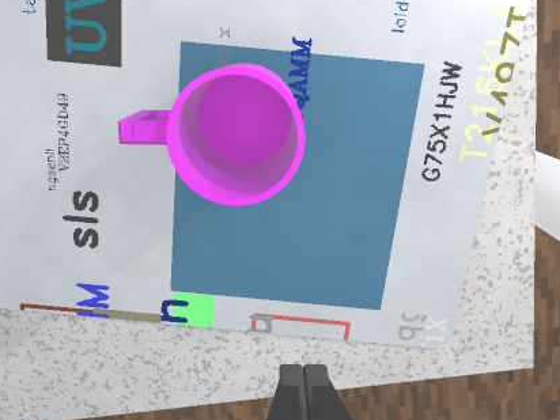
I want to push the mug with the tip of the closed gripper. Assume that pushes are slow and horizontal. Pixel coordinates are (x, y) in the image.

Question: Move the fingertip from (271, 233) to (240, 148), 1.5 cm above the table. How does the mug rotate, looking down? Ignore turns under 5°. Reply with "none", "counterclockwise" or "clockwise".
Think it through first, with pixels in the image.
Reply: In the image, it goes mostly up.
The center of mass is at (230, 125). Projected to the push's height, it's at (233, 120).
The push's line passes through the center of mass.
Pushing up, through the center of mass, slides it with almost no turn.
Answer: none
